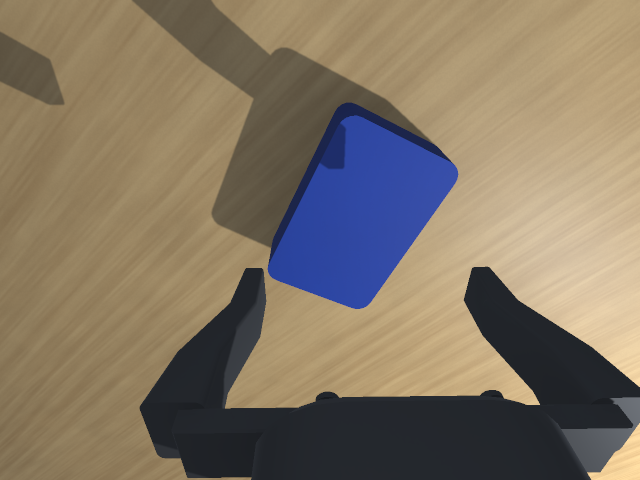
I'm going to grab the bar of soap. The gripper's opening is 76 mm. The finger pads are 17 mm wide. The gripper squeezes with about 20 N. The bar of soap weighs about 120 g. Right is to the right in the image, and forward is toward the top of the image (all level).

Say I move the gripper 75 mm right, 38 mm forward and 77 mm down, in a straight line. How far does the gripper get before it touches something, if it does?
About 69 mm

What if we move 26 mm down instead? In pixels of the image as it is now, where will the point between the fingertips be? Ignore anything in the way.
(359, 248)

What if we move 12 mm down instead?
(363, 267)
